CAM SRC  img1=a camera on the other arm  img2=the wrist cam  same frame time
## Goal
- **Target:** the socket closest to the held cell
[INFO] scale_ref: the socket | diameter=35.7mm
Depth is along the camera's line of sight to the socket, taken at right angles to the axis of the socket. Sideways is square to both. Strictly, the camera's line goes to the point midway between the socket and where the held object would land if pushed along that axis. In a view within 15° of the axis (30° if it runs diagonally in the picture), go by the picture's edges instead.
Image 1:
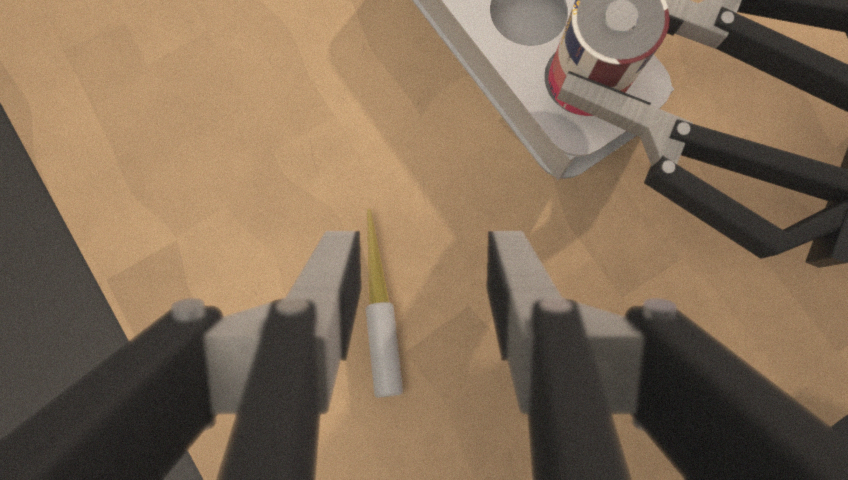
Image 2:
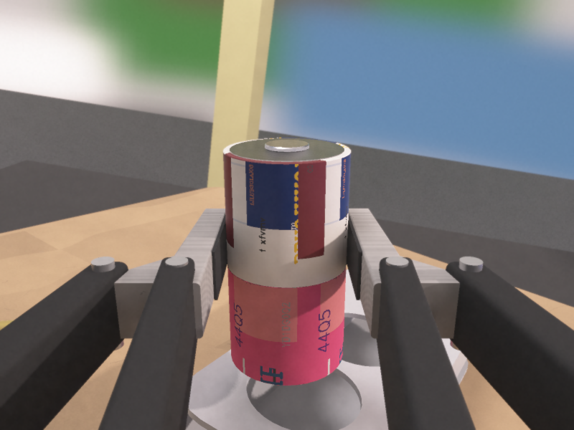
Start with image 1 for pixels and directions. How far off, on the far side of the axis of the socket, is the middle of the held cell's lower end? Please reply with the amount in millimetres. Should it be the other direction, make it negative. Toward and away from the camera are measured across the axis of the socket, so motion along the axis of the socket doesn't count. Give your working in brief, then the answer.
Image 1: bottom at (587, 78), socket at (584, 78)
Image 2: bottom at (286, 351), socket at (304, 391)
Let g be the gap along the axis, d the offset away from image 1's camera, and s the offset to the right in image 1
s ≈ 1.2 mm
In image 1 it looks 0.6 mm out along the axis: 0.49 g + 0.87 d = 0.6
In image 2 it looks 9.9 mm out along the axis: 0.8 g + 0.04 d - 0.6 s = 9.9
Solving: g = 13.6 mm, d = -7.0 mm
So: -7.0
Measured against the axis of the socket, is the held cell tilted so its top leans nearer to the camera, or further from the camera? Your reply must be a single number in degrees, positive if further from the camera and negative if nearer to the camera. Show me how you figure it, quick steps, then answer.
If it were straight, the held cell would be seen about 30° from end-on
It's seen about 22° from end-on
Its top leans 30 - 22 = 8° nearer to the camera, so its bottom points further from the camera
So: -8
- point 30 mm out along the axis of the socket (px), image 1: (601, 44)
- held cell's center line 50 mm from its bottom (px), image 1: (613, 30)
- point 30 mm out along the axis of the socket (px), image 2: (319, 305)
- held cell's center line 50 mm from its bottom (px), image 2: (286, 189)
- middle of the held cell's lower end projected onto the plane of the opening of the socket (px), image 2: (280, 389)
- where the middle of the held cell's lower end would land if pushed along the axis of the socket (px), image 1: (580, 92)
